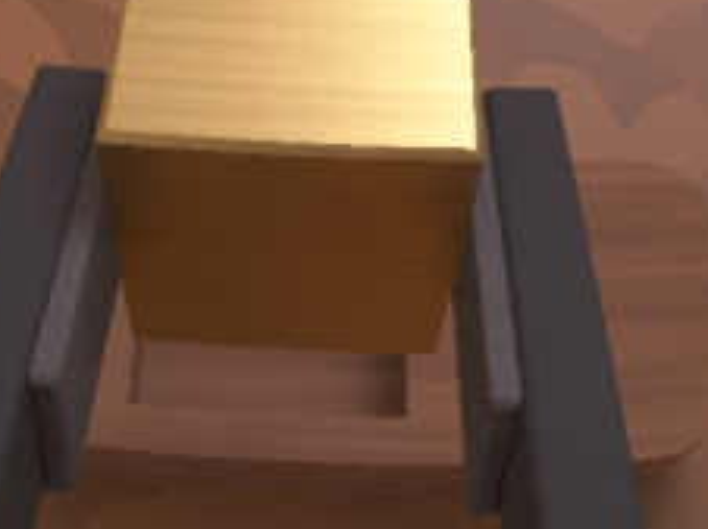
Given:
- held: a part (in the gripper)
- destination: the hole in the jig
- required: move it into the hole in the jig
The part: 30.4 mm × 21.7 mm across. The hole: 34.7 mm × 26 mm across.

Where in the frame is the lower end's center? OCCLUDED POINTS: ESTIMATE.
[288, 262]
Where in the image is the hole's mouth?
[272, 319]
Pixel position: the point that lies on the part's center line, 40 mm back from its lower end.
[296, 42]
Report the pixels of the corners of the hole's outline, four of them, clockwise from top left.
[148, 221], [408, 234], [407, 418], [127, 403]
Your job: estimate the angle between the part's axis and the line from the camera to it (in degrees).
27.4°
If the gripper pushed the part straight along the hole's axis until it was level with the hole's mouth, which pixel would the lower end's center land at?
[286, 346]
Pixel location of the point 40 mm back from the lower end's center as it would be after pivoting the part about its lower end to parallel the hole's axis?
[293, 90]
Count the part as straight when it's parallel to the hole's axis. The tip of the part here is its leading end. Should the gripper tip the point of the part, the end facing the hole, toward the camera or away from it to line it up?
Away from it
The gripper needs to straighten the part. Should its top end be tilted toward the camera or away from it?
toward
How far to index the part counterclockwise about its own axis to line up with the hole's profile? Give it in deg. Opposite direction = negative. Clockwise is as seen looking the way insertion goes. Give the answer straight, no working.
0.1
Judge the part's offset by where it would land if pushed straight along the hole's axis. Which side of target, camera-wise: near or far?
Near.
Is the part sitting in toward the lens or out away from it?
in
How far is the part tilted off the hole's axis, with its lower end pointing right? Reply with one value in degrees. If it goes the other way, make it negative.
-0.2
